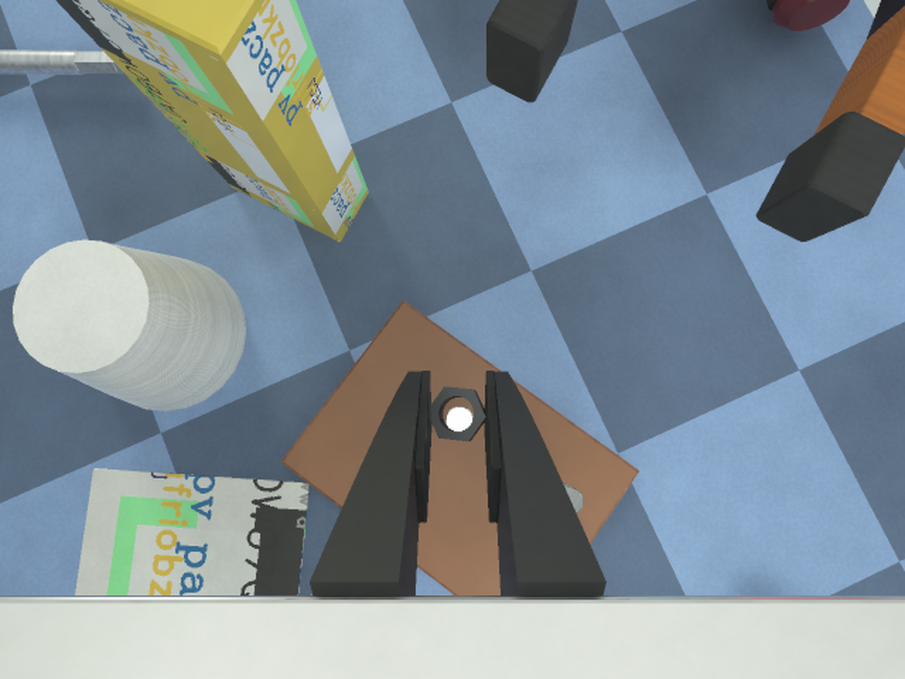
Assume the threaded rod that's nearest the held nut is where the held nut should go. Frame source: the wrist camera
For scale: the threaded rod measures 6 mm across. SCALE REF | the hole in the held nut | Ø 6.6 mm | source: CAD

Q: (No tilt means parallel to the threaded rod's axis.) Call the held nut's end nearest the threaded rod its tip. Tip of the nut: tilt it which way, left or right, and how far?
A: 8° to the left
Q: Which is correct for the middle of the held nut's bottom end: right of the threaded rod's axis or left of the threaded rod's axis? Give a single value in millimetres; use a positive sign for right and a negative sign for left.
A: 0.0
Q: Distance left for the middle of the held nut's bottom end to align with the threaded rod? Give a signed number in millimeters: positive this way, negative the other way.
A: 0.0
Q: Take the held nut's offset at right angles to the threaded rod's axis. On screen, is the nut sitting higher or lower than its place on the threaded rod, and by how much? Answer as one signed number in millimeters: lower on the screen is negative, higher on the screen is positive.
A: +1.0 mm
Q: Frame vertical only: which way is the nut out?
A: Toward the top
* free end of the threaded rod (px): (459, 420)
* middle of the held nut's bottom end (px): (459, 414)
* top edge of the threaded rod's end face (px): (459, 406)
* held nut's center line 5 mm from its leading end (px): (456, 413)
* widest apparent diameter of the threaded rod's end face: 28 px
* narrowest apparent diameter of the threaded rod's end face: 27 px
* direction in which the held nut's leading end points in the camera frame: [0.14, 0.13, 0.98]
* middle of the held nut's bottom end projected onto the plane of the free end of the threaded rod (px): (459, 415)
